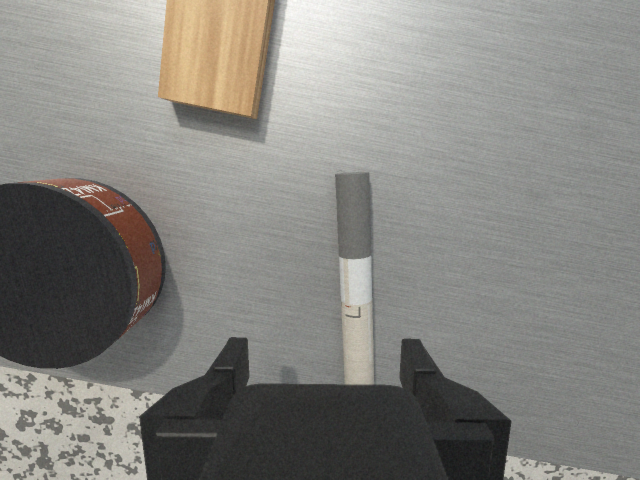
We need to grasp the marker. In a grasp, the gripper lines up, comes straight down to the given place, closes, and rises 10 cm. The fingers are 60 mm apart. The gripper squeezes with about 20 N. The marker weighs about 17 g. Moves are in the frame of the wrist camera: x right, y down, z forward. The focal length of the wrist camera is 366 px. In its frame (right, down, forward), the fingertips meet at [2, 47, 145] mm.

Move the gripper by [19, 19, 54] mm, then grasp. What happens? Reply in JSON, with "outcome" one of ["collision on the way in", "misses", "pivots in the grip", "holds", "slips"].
{"outcome": "holds"}

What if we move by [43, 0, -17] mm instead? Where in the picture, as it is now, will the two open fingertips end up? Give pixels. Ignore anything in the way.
[361, 372] and [532, 374]

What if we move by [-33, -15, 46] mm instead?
[203, 301] and [317, 302]

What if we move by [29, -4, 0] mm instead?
[321, 348] and [472, 350]

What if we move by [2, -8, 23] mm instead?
[262, 324] and [392, 326]

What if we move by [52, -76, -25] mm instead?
[391, 151] and [576, 151]

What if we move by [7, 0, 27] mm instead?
[274, 339] and [401, 340]

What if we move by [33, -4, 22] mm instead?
[331, 333] and [463, 334]

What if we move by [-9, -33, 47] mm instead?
[248, 266] and [363, 267]
